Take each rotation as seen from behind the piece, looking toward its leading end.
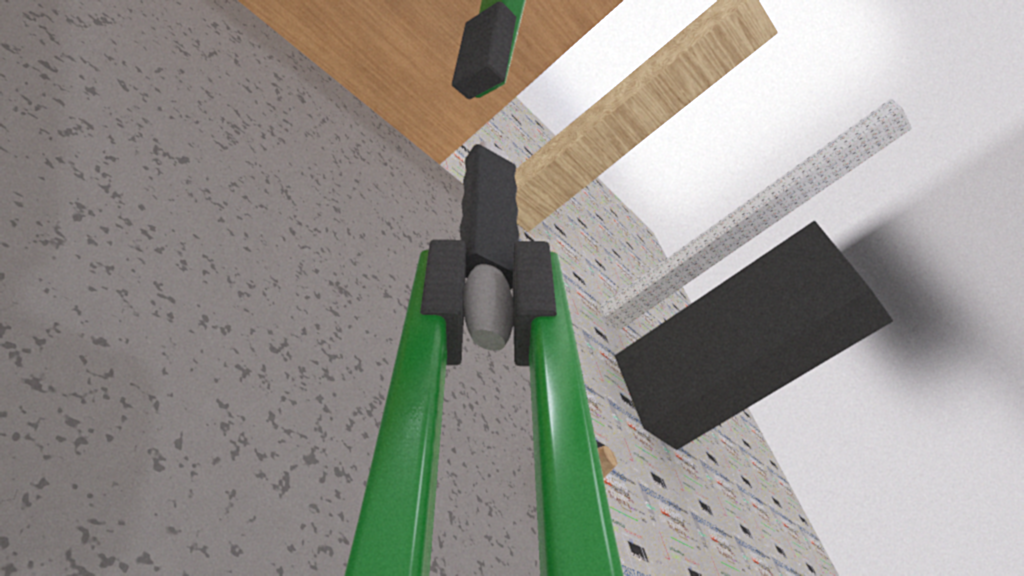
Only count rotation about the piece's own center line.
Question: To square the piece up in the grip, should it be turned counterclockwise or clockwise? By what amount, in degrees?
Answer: Counterclockwise, 31°
